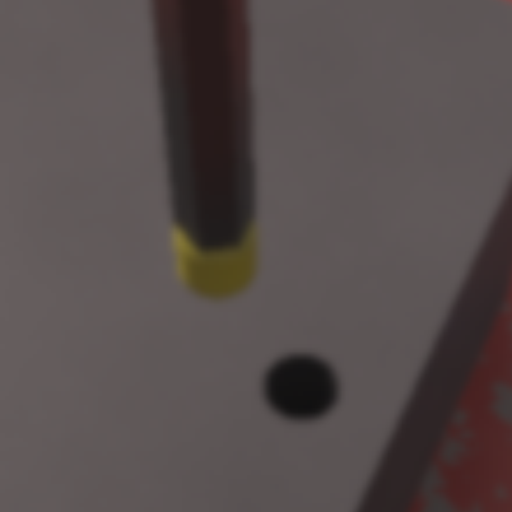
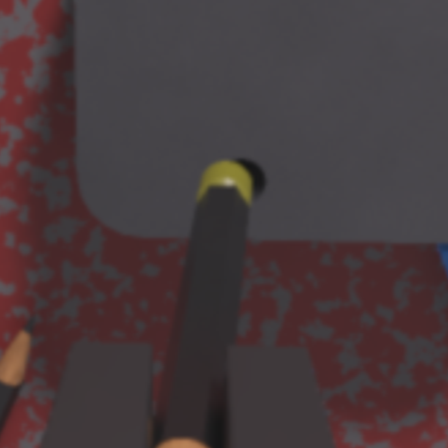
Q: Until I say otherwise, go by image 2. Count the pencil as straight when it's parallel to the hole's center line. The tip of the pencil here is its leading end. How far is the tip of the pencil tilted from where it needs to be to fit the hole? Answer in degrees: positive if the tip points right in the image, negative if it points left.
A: +4°

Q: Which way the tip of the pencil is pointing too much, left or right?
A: It points too much to the right.

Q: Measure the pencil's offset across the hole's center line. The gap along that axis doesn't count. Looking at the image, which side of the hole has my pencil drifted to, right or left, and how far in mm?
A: Left, 2 mm

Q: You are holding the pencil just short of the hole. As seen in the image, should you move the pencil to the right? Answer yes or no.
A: Yes

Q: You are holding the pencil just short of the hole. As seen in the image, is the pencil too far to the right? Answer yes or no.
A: No

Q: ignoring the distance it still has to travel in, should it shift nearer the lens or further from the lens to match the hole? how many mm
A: further from the lens, 8 mm
